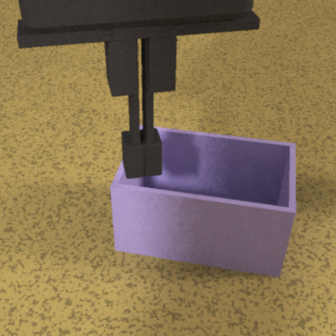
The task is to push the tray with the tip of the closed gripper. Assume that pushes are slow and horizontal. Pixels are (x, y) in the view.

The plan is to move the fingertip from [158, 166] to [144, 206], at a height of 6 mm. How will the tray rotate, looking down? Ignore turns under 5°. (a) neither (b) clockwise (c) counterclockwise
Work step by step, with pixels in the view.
In the view, it goes mostly down.
The center of mass is at [204, 202]. Projected to the push's height, it's at [203, 221].
The push's line passes left of the center of mass.
Pushing down, left of the center of mass, turns it counterclockwise.
Answer: c
